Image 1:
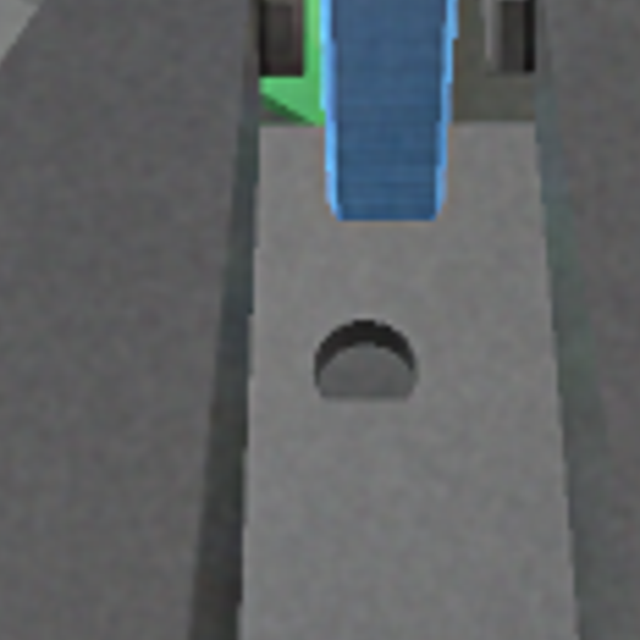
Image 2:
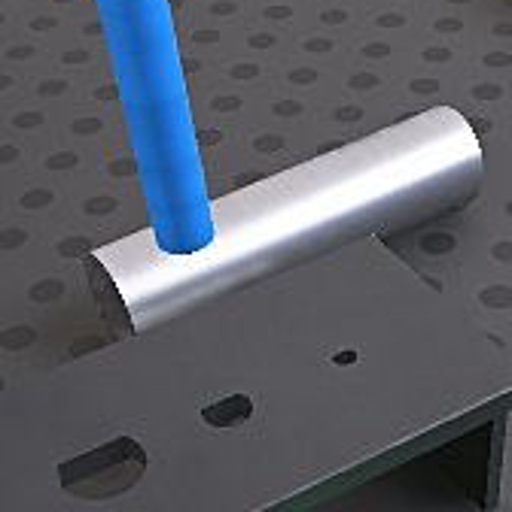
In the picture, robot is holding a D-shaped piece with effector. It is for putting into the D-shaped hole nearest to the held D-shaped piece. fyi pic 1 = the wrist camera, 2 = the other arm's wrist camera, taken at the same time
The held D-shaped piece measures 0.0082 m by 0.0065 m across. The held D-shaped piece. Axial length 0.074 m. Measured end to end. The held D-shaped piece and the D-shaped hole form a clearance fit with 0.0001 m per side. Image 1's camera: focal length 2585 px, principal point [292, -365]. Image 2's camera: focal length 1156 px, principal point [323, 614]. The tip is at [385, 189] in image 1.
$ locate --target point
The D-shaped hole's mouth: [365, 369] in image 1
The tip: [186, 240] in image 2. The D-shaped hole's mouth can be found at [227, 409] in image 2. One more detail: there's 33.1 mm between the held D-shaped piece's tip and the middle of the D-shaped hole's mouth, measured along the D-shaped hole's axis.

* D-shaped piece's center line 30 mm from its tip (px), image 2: [136, 19]
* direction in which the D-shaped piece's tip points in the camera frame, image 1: [0.03, 0.53, 0.85]
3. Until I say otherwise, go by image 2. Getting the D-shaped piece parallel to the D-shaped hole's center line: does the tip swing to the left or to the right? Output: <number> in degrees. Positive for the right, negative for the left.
-2.7
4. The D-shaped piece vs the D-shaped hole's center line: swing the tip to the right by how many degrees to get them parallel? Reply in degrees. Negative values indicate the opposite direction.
-2.7
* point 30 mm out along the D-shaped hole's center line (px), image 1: [358, 207]
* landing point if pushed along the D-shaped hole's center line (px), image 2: [216, 413]
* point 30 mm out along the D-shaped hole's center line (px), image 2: [202, 255]
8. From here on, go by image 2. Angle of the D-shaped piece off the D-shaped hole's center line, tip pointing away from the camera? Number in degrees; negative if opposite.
-4.9
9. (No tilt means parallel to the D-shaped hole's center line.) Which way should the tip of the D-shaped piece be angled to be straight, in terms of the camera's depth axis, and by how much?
Away from the camera, 4.9°
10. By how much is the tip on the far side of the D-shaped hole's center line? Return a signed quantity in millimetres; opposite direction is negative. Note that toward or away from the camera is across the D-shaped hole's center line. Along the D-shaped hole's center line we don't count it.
-0.6
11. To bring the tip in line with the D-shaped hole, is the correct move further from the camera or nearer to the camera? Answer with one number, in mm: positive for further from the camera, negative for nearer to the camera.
0.6
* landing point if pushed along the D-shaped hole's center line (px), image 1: [389, 371]
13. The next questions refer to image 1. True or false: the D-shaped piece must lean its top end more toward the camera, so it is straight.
False
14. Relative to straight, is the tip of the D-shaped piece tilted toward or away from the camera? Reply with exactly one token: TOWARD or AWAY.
AWAY
